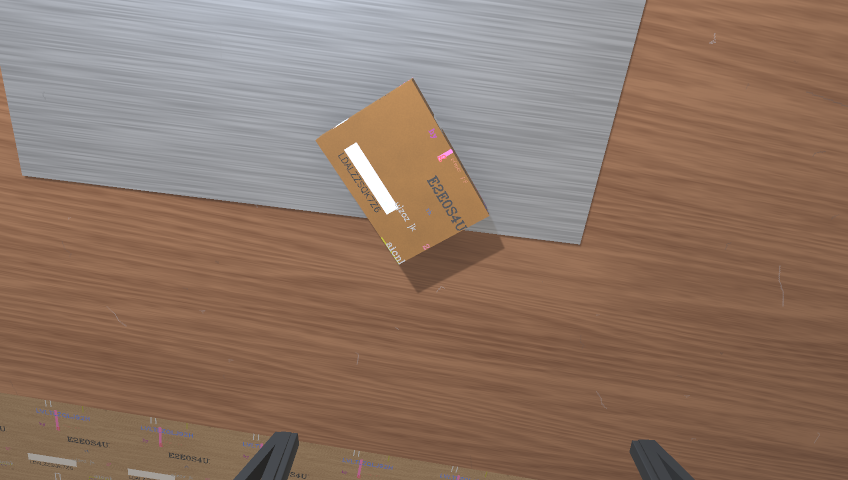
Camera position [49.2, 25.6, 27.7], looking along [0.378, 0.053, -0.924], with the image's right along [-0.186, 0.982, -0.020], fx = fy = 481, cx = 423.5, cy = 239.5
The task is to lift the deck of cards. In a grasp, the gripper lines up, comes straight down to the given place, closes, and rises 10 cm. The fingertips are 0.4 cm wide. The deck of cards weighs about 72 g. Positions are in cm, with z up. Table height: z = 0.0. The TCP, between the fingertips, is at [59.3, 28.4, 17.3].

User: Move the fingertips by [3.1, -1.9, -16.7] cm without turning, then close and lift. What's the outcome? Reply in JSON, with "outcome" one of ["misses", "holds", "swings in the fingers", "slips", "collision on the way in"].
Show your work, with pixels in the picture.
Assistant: Open fingertips: [334, 266] and [482, 269]
Their height above the table: 0.6 cm
Way in: clear.
Between the pads: nothing. They close 0.5 cm to the side of it.
Answer: {"outcome": "misses"}

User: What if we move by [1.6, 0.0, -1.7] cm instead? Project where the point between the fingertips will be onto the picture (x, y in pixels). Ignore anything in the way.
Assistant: [450, 438]

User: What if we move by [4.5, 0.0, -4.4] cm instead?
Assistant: [432, 442]
